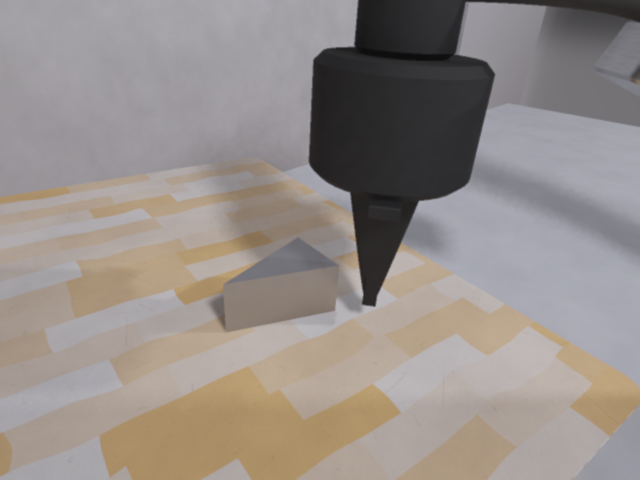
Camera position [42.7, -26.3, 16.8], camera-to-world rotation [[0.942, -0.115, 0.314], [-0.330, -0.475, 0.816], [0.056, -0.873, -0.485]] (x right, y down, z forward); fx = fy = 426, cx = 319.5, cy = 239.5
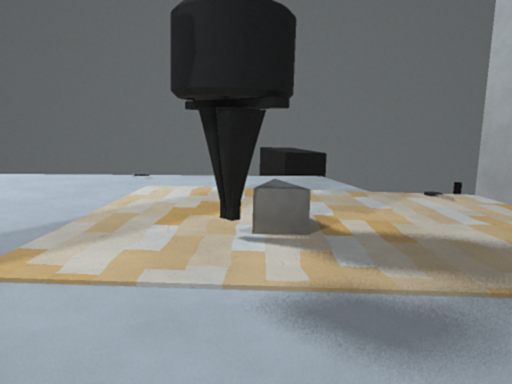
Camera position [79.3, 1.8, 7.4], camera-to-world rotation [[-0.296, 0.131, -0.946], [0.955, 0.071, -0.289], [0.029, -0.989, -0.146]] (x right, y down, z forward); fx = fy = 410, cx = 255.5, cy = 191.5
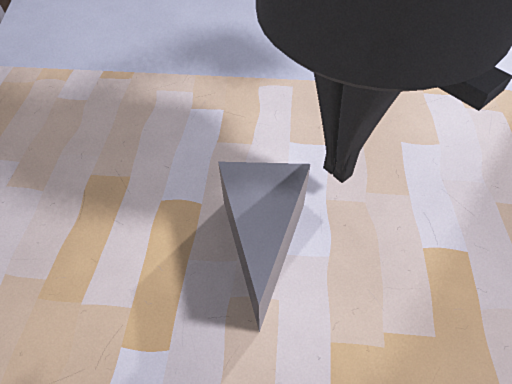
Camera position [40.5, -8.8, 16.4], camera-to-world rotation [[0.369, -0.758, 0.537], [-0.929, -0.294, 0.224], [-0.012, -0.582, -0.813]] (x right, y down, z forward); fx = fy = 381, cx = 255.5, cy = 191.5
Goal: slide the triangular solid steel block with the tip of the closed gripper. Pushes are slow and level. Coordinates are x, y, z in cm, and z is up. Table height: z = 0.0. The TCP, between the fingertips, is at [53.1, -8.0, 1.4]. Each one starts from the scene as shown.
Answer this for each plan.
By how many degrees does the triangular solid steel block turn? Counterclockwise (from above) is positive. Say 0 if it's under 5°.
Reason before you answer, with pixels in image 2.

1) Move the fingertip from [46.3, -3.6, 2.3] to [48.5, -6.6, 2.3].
Center of mass: [278, 206]
Path: [311, 196] to [268, 197]
Looking along the push, its line passes 0.7 cm right of the center of mass.
Pushing on the right turns it counterclockwise.
Answer: 37

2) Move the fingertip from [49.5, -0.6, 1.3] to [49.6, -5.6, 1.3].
Center of mass: [278, 206]
Path: [343, 218] to [276, 213]
Looking along the push, its line passes 0.9 cm left of the center of mass.
Pushing on the left turns it clockwise.
Answer: -46

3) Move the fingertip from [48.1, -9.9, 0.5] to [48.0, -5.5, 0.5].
Center of mass: [278, 206]
Path: [229, 215] to [282, 220]
Looking along the push, its line passes 0.7 cm left of the center of mass.
Pushing on the left turns it clockwise.
Answer: -34
